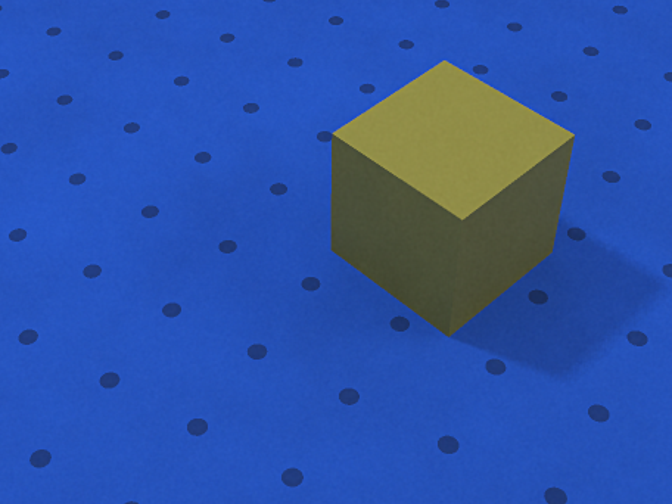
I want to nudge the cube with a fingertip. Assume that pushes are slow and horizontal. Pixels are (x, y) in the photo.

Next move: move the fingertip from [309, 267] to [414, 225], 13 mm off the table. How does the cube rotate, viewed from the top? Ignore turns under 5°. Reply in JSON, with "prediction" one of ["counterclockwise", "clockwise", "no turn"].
{"prediction": "clockwise"}
